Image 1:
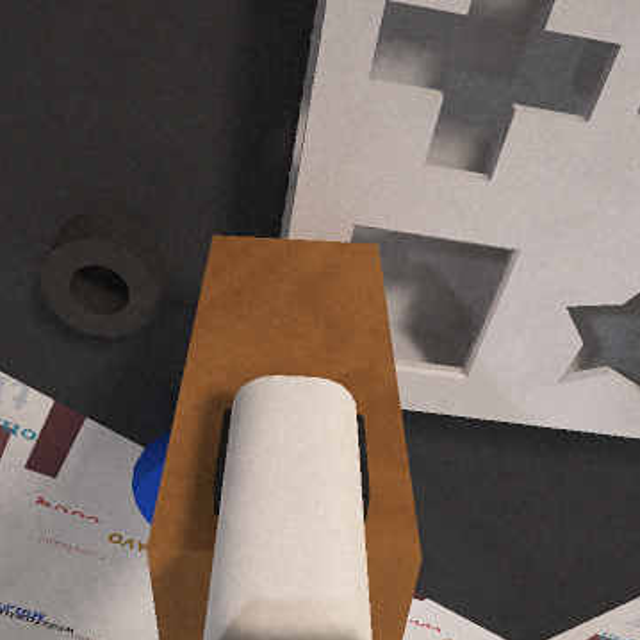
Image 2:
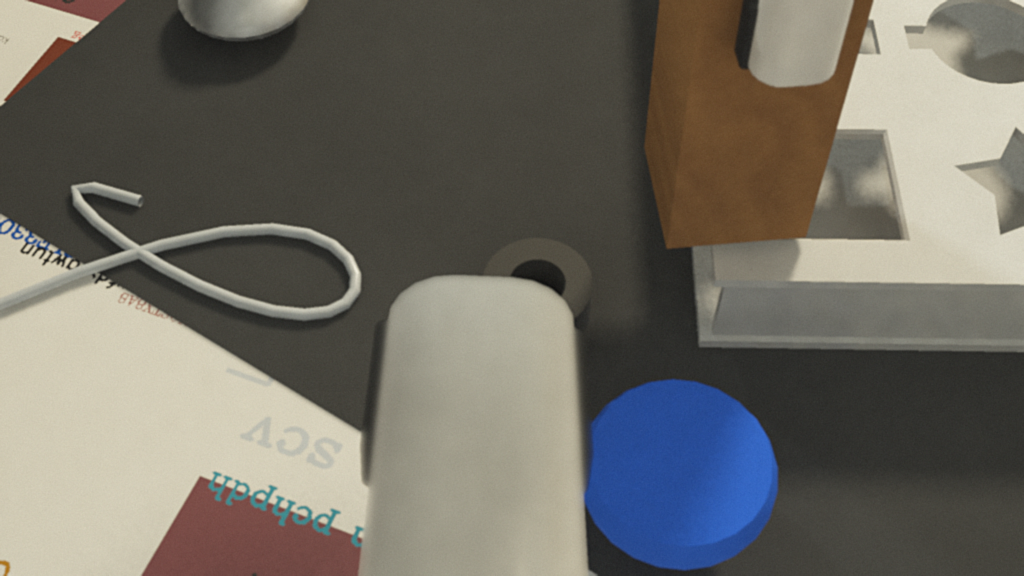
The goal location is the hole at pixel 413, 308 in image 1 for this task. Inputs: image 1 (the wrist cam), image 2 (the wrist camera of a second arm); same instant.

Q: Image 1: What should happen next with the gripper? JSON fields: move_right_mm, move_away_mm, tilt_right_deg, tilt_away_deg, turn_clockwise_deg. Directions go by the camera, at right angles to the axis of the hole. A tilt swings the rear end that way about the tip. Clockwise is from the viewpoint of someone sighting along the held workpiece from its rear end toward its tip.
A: {"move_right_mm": 29.9, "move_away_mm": 3.5, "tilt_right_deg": 0, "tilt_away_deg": 3, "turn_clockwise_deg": 6}
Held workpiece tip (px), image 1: x=292, y=310
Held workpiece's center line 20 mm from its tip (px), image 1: x=290, y=358
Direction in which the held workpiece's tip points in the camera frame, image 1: [0.00, -0.66, 0.75]
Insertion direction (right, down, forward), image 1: [0.00, -0.71, 0.71]
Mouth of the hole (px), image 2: x=826, y=182
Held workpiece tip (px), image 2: x=722, y=190
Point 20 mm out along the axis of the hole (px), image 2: x=842, y=135
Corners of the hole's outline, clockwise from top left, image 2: x=751, y=130, x=884, y=131, x=906, y=238, x=764, y=236
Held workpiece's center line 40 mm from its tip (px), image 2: x=742, y=84
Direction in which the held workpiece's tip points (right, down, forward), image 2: [0.02, 0.60, 0.80]
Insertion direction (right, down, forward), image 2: [0.01, 0.56, 0.83]
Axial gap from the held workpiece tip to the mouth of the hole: 1.4 mm
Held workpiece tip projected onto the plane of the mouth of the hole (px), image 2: x=721, y=193
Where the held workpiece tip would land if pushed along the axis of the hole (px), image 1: x=292, y=306
